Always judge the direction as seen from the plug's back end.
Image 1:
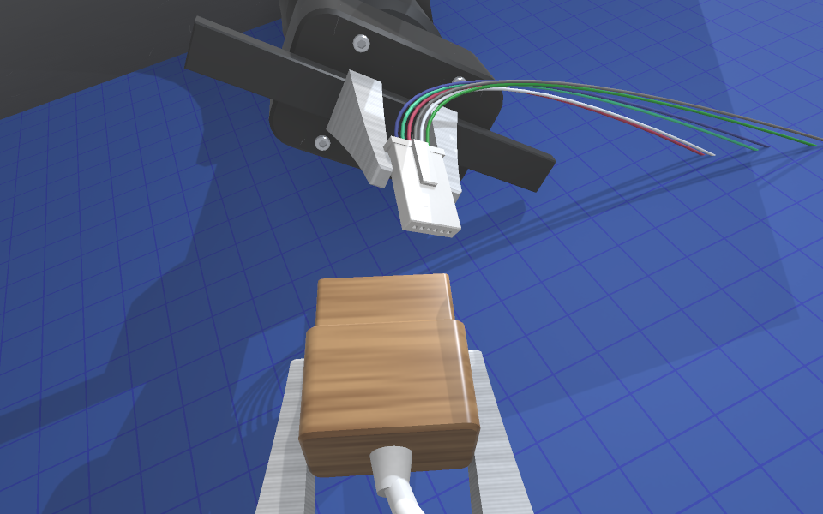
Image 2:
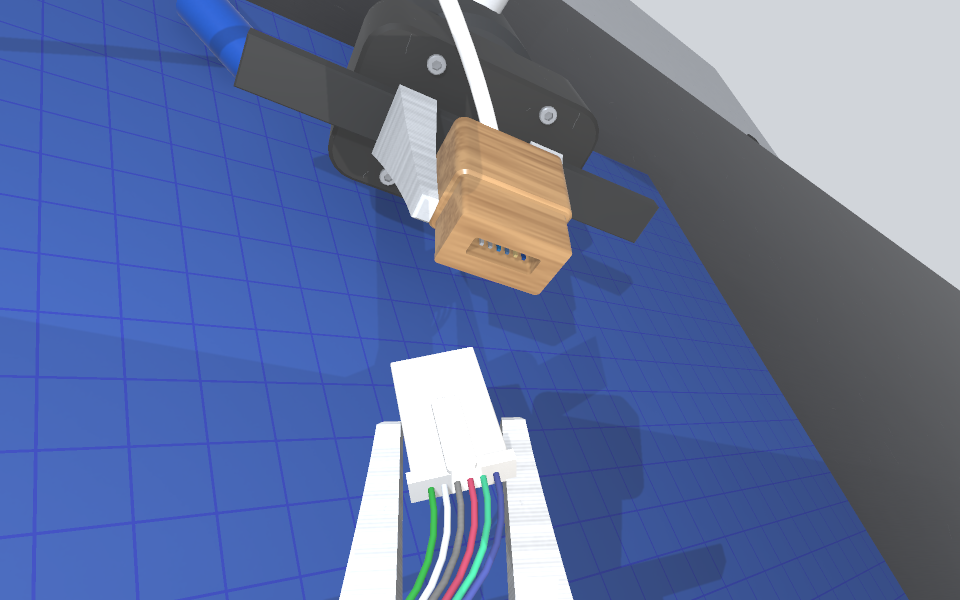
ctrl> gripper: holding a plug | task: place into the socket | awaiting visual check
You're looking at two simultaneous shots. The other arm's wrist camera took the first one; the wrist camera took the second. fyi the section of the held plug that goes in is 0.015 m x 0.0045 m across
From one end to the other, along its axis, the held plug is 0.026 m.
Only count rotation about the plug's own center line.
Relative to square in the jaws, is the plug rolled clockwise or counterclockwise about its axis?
counterclockwise

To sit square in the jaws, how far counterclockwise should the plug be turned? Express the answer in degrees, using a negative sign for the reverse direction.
-3
